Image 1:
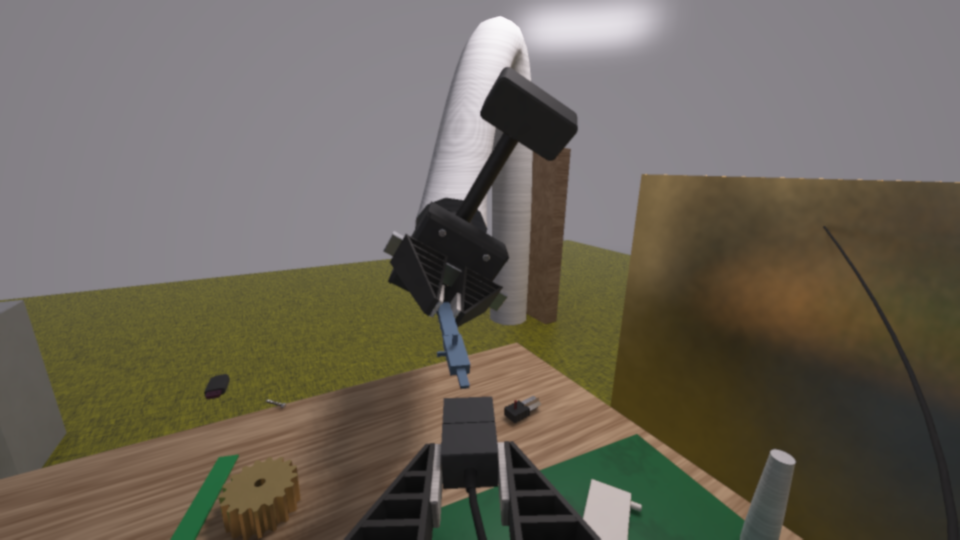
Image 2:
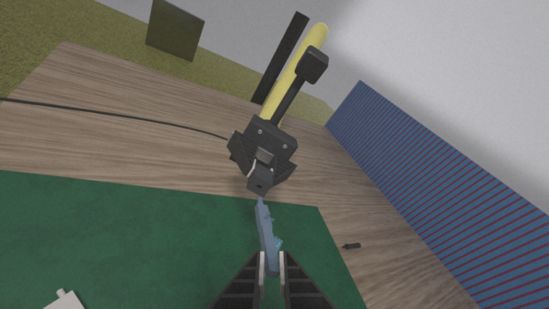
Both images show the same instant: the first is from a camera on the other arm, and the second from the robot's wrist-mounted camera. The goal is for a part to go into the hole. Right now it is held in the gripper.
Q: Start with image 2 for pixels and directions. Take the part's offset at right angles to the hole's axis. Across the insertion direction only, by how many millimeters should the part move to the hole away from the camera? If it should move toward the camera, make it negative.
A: -0.9 mm
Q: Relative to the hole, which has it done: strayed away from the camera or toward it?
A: away
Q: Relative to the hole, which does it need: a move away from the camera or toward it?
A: toward
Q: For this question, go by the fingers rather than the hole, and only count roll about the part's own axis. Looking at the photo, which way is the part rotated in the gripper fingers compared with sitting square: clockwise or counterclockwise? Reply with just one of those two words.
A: clockwise
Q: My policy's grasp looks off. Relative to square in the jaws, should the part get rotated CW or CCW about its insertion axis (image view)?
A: CCW
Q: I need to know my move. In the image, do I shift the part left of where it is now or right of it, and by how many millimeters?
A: Left of it, 0.8 mm
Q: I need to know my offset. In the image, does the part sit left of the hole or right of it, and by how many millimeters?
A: Right of it, 0.8 mm
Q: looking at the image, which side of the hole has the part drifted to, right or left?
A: right
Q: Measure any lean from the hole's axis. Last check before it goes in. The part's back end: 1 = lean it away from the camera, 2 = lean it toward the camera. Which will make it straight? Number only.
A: 2
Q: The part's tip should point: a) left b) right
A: b
